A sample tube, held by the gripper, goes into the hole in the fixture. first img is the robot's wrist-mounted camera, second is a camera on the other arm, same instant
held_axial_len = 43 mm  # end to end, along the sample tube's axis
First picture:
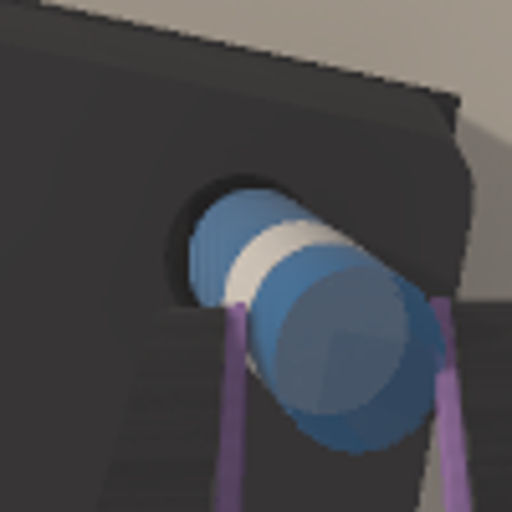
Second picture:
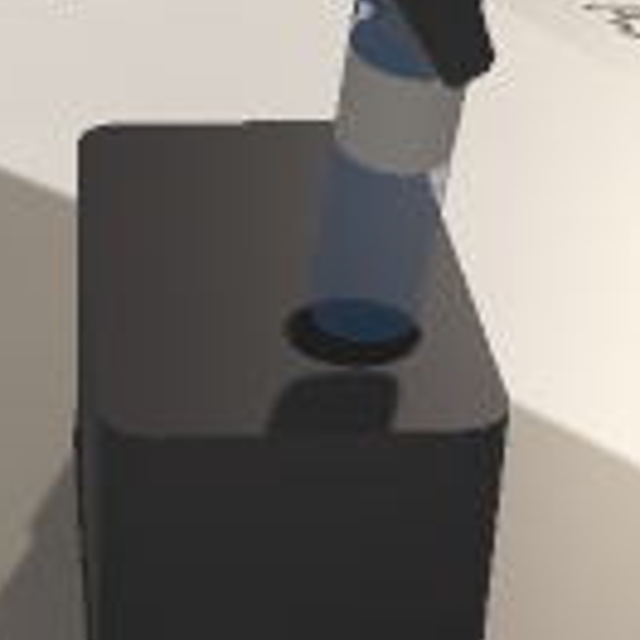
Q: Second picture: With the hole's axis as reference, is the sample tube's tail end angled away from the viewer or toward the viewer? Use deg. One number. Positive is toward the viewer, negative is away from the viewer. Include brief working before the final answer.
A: If it were straight, the sample tube would be seen about 61° from end-on
It's seen about 51° from end-on
Its tail end leans 61 - 51 = 10° toward the viewer, so its tip points away from the viewer
So: 10
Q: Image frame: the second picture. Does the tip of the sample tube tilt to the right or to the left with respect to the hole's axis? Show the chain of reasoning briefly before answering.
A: Tip at [362, 308]
30 mm back along its center line: [408, 62]
If it were straight, that would be at [379, 31]
The difference has a component of 29.9 px to the right
At about 10.79 px/mm, that's 29.9 / 10.79 = 2.8 mm
Its tail end leans asin(2.8 / 30) = 5° that way, so its tip points to the left
So: left
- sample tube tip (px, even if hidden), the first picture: [252, 257]
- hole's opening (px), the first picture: [244, 257]
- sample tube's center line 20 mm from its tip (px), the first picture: [296, 298]
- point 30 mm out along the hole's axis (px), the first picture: [227, 332]
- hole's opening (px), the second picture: [352, 331]
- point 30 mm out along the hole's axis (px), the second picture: [369, 58]
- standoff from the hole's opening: 3.1 mm
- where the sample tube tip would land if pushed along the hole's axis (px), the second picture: [360, 335]
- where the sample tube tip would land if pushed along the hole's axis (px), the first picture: [254, 250]
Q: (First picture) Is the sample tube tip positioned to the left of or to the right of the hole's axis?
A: right
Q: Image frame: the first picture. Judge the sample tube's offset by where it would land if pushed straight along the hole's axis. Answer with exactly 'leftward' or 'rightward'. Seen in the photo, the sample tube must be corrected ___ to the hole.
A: leftward
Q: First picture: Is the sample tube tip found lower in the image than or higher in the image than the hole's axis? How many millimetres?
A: 0.5 mm higher
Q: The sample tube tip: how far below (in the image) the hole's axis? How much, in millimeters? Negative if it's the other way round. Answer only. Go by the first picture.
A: -0.5
